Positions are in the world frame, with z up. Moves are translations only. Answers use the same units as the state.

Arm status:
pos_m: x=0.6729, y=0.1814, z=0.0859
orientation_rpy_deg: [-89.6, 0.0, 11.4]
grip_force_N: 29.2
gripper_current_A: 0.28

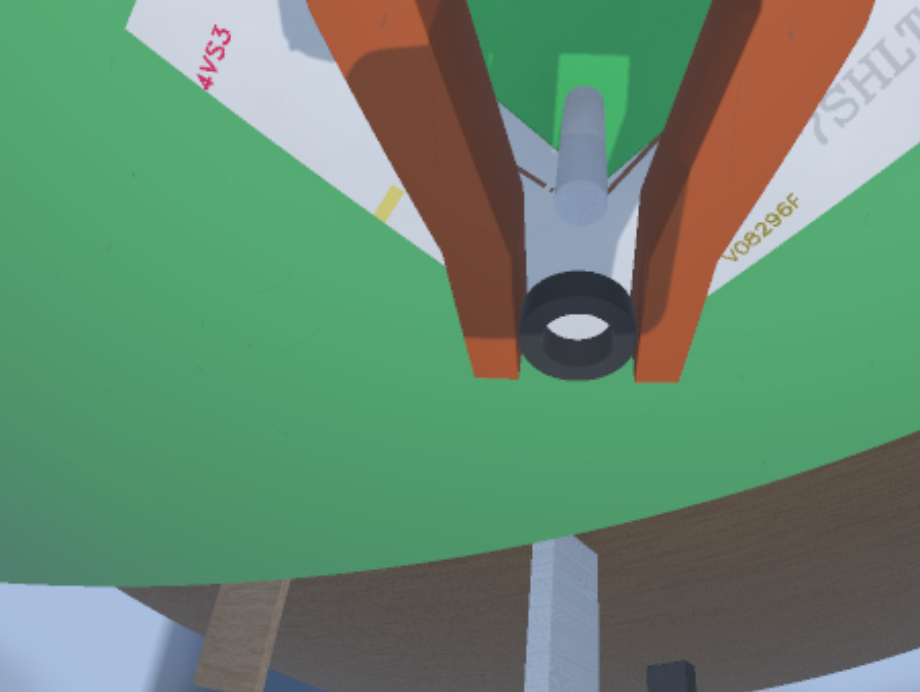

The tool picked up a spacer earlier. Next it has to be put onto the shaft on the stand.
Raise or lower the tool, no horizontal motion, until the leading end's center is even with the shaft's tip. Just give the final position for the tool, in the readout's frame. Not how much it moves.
x=0.6729, y=0.1814, z=0.0569

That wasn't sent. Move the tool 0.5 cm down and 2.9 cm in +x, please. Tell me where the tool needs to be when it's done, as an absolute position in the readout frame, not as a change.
x=0.7019, y=0.1814, z=0.0809
